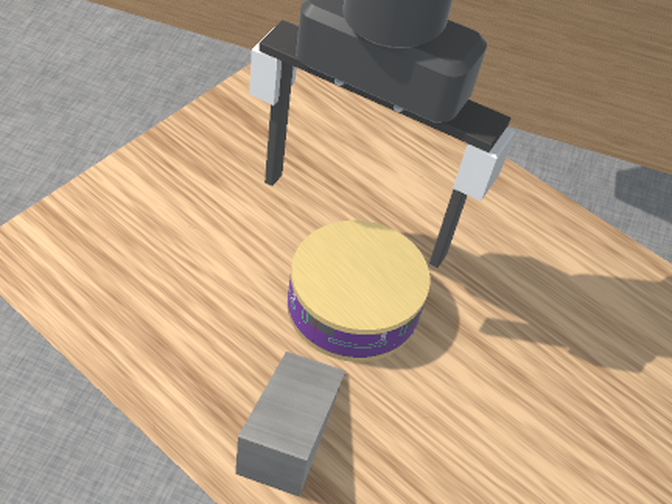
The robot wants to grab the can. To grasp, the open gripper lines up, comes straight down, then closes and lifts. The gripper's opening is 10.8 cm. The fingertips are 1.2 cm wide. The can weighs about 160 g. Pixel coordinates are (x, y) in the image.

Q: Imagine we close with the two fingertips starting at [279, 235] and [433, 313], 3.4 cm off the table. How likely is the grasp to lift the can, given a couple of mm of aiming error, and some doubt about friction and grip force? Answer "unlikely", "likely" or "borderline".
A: borderline
